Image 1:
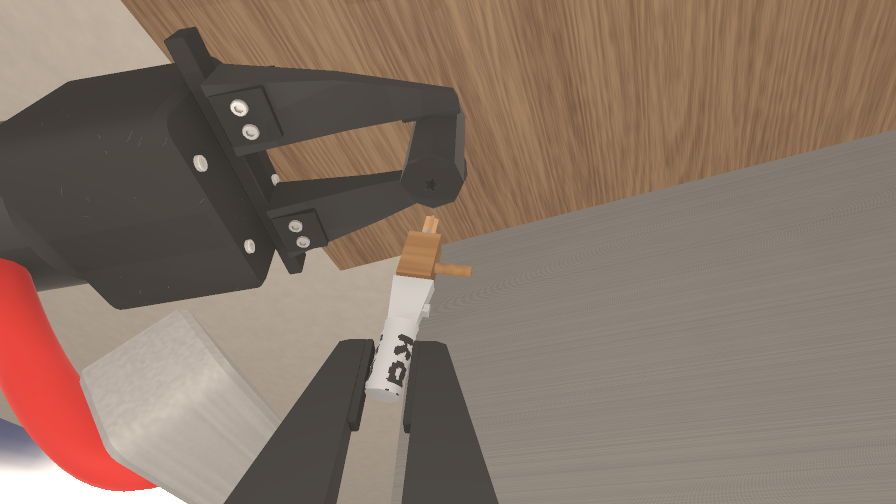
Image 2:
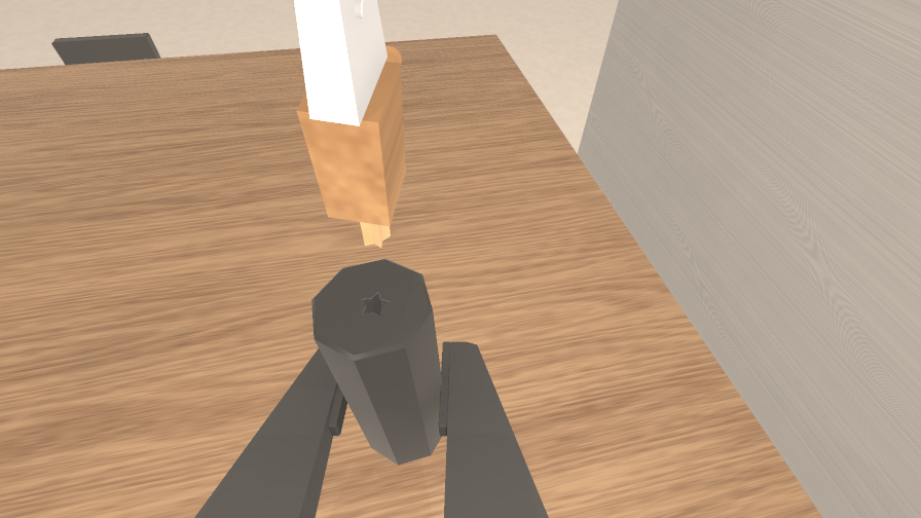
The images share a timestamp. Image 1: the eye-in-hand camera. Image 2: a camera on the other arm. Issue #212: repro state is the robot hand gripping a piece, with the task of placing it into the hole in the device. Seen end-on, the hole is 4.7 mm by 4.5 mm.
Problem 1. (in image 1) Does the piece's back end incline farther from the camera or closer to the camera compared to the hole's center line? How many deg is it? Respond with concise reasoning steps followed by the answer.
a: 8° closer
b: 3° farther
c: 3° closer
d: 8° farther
If it were straight, the piece would be seen about 37° from end-on
It's seen about 45° from end-on
Its back end leans 45 - 37 = 8° farther from the camera, so its tip points closer to the camera
Final answer: d
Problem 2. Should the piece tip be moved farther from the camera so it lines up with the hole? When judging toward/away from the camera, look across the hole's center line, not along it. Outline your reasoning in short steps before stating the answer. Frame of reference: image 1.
Image 1: tip at (432, 219), hole at (431, 185)
Image 2: tip at (376, 237), hole at (374, 304)
Let g be the gap along the axis, d the offset away from image 1's camera, and s the offset to the right in image 1
s ≈ 1.6 mm
In image 1 it looks 9.8 mm out along the axis: 0.54 g + 0.84 d - 0.01 s = 9.8
In image 2 it looks 8.7 mm out along the axis: 0.61 g - 0.46 d + 0.64 s = 8.7
Solving: g = 14.4 mm, d = 2.4 mm
Final answer: no
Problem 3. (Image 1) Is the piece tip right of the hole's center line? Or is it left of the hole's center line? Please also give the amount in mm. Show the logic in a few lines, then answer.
Tip at (432, 219), hole at (431, 185)
Gap along the axis ≈ 14.4 mm
Pushed straight in, it lands at (435, 191)
Its miss has a component of 4.9 px right
Scale that way ≈ 3.13 px/mm
Offset = 4.9 / 3.13 = 1.6 mm
Final answer: right, 1.6 mm
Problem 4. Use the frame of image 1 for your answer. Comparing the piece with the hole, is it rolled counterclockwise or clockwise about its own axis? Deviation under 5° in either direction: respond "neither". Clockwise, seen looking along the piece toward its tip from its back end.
neither
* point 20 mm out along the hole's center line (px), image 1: (426, 223)
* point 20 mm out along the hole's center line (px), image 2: (347, 212)
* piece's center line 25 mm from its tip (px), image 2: (350, 77)
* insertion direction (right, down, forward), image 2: [0.03, 0.66, 0.75]
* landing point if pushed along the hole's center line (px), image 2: (391, 299)
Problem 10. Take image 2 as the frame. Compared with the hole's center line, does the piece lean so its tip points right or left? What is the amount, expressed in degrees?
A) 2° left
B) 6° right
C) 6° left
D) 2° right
A
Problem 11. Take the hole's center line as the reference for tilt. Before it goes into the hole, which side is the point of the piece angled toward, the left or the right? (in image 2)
It's angled toward the left.
